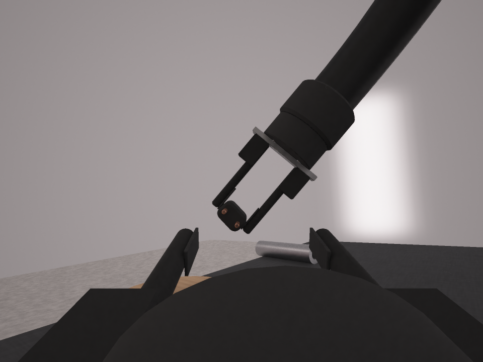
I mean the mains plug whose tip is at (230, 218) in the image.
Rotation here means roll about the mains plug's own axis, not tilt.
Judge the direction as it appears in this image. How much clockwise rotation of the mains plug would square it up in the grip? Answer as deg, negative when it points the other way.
-6
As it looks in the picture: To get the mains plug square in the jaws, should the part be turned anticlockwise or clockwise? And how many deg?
6° anticlockwise
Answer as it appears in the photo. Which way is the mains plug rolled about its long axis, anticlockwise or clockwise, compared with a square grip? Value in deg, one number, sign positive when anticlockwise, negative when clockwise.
-6
